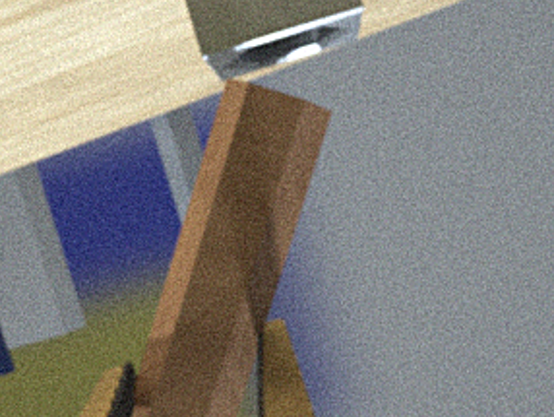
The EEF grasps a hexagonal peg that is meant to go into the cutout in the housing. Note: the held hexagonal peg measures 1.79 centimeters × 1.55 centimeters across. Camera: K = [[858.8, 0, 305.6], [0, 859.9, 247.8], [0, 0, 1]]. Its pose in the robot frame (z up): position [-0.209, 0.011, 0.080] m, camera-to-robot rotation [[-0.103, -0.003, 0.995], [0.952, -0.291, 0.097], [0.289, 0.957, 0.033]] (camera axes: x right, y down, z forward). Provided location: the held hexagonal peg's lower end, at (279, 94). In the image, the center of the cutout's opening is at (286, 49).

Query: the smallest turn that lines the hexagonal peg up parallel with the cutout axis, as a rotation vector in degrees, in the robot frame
[-34, -8, 0]
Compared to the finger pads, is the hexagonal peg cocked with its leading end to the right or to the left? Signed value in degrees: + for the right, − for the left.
34
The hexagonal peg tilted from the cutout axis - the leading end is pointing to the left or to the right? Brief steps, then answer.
Leading end at (279, 94)
50 mm back along its center line: (190, 383)
If it were straight, that would be at (368, 389)
The difference has a component of 170.0 px to the left
At about 6.03 px/mm, that's 170.0 / 6.03 = 28.2 mm
Its back end leans asin(28.2 / 50) = 34° that way, so its leading end points to the right
=> right
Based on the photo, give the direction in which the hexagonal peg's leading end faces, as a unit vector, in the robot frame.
[-0.13, 0.55, -0.82]
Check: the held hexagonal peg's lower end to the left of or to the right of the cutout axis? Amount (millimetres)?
left, 3.2 mm
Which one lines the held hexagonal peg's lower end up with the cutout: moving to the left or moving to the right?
right
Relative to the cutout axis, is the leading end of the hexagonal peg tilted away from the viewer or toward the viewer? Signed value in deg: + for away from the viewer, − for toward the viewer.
-4
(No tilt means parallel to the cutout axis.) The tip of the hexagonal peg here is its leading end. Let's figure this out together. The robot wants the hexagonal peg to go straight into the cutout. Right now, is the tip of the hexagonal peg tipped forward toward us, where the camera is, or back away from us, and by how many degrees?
Forward toward us, 4 degrees.
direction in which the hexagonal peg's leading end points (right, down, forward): [0.30, -0.95, -0.10]
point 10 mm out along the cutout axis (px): (304, 108)
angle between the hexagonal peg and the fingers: 79°
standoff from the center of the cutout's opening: 6.6 mm
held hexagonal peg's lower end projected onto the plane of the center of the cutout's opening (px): (267, 55)
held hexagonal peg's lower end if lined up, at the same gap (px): (298, 88)
